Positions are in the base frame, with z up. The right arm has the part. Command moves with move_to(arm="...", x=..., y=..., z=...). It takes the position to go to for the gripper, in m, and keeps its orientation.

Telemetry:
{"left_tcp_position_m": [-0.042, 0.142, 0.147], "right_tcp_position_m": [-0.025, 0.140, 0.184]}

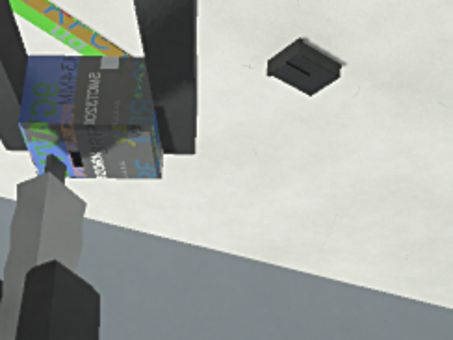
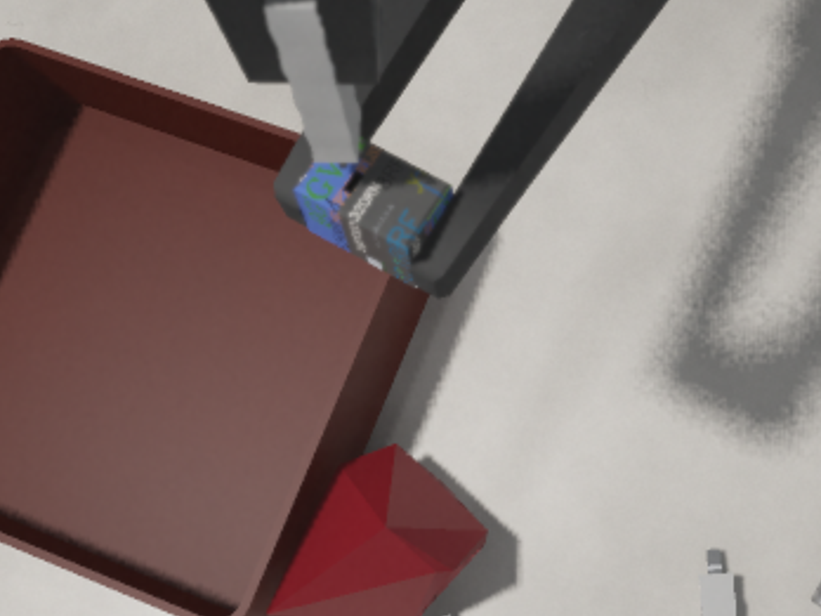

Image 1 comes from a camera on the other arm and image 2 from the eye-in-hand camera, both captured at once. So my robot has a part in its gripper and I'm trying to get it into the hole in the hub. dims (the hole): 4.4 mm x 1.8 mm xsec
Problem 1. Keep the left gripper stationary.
move_to(arm="left", x=-0.042, y=0.142, z=0.147)
